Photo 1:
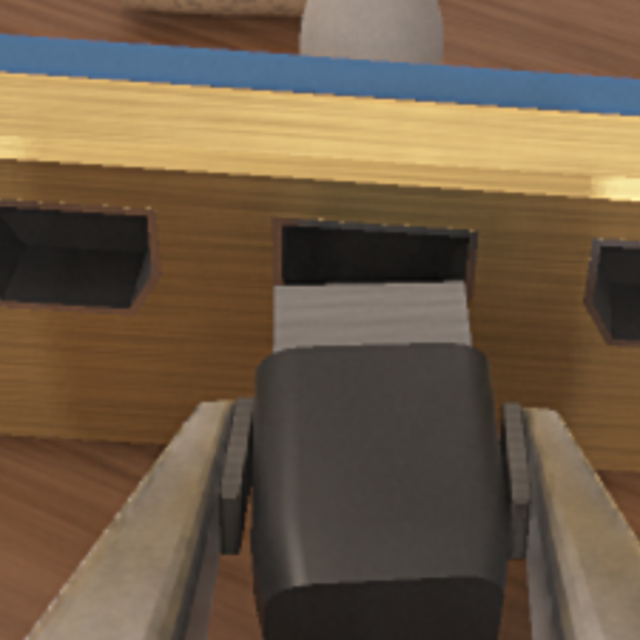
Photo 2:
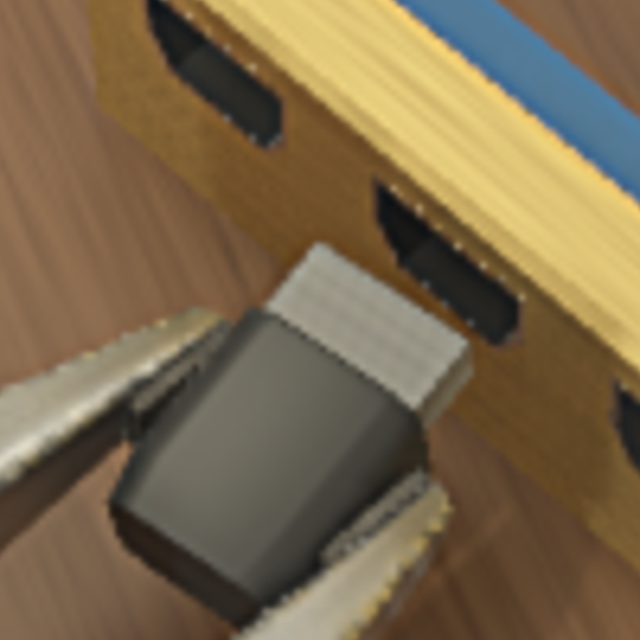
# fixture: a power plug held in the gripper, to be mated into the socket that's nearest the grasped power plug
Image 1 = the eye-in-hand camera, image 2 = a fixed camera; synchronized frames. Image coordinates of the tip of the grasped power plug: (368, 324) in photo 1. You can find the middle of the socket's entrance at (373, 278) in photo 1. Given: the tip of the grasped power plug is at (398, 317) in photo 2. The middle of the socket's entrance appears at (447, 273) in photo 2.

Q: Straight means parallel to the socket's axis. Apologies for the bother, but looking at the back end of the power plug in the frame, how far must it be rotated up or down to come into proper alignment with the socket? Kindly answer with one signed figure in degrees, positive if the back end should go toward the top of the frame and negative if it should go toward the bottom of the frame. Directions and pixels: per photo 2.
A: +9°

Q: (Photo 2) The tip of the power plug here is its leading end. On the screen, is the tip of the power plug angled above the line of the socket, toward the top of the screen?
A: Yes

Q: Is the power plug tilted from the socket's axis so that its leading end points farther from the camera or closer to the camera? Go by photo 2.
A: closer

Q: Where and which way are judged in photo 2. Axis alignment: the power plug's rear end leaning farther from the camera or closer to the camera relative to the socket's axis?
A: farther
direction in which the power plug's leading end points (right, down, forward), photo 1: [-0.11, -0.69, 0.71]
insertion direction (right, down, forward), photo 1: [0.01, -0.61, 0.79]
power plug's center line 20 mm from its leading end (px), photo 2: (281, 462)
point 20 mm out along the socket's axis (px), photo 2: (312, 395)
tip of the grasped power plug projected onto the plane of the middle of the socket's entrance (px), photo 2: (447, 273)
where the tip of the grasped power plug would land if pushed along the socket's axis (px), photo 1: (374, 278)
